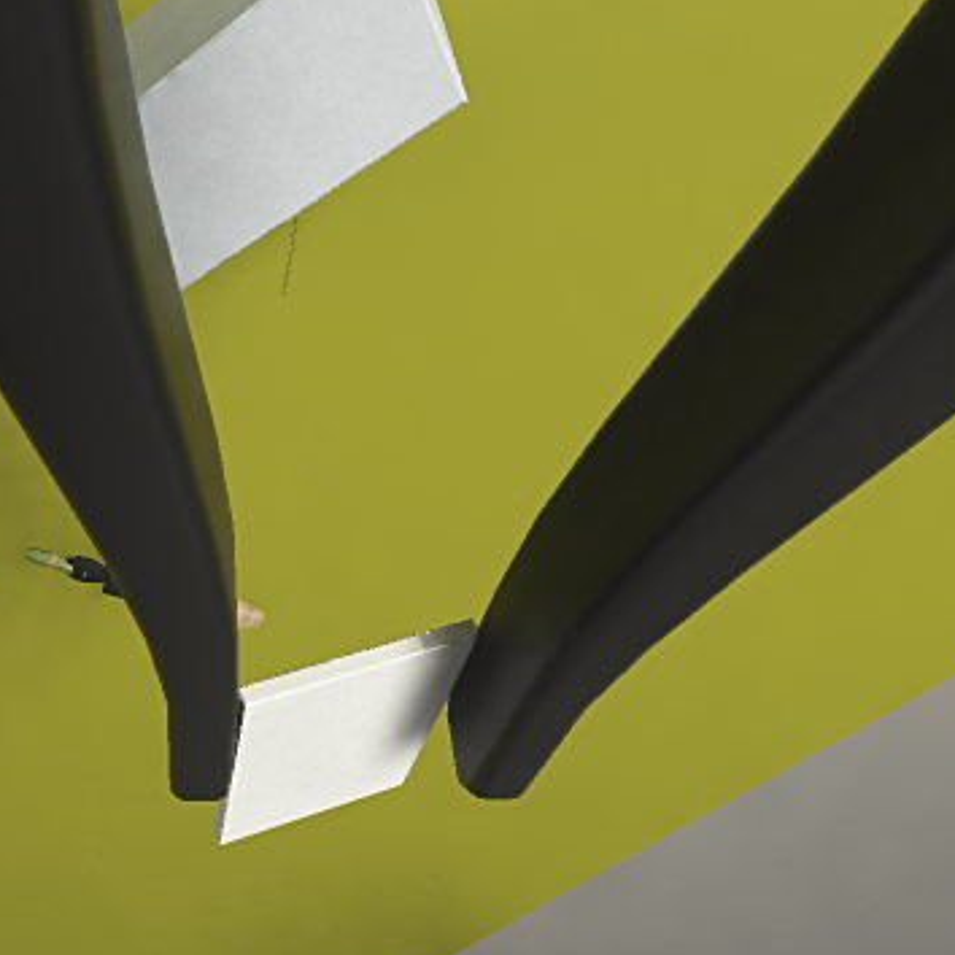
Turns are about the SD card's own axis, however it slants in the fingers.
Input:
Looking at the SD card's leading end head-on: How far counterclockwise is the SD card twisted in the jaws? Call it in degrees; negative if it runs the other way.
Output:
-20
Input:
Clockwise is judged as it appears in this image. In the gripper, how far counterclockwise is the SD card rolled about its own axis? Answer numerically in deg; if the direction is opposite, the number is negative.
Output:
20
